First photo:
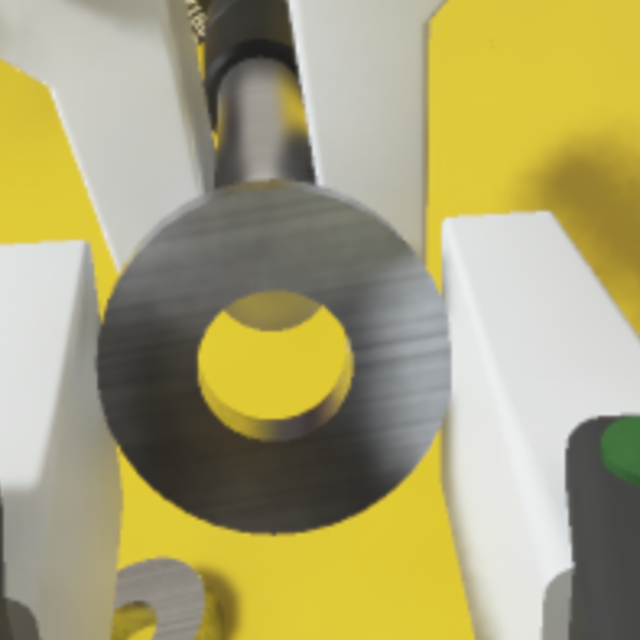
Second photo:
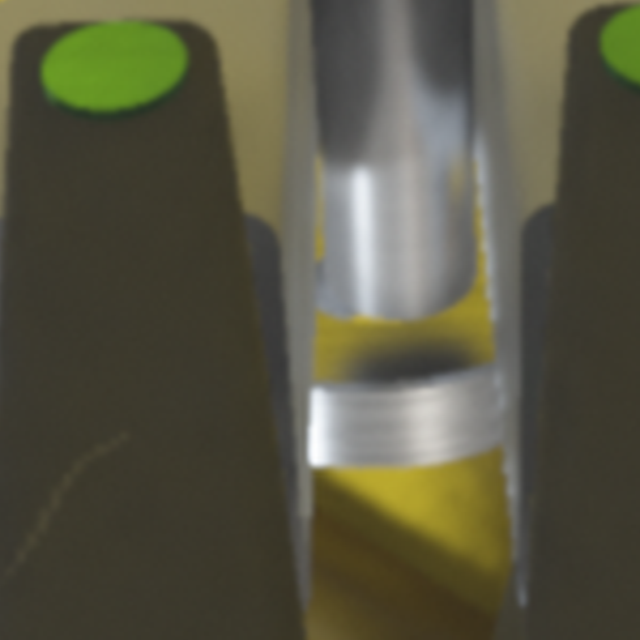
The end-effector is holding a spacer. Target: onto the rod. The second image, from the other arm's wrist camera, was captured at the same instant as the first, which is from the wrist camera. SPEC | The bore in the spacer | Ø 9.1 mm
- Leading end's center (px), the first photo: (271, 348)
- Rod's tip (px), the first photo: (271, 276)
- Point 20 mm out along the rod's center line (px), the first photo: (281, 427)
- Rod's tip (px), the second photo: (401, 269)
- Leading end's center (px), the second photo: (389, 277)
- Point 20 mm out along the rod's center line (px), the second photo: (412, 566)
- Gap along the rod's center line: 3 mm
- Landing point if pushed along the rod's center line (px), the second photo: (387, 228)
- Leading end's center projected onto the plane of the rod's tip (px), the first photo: (270, 327)
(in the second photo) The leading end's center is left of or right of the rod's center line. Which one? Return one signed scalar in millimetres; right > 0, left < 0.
-1
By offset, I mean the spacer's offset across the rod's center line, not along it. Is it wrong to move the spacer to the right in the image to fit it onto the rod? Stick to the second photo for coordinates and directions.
No
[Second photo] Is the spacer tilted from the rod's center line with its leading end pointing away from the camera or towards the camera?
Away
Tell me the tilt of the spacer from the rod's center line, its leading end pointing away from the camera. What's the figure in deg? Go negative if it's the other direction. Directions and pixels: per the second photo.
10.3
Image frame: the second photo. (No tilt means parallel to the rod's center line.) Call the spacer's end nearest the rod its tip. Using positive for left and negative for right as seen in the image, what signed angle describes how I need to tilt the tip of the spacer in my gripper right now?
-2.7°
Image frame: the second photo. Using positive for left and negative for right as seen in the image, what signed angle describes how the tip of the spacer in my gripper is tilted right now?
2.7°
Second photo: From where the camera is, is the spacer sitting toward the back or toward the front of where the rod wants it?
back
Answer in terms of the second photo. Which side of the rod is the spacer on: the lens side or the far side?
the far side
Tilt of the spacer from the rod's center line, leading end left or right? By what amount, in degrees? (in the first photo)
1.7° left
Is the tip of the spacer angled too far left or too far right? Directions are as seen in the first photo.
Too far left
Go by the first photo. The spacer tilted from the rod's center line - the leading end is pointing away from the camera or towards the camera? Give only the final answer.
Away
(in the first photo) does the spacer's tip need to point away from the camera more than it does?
no
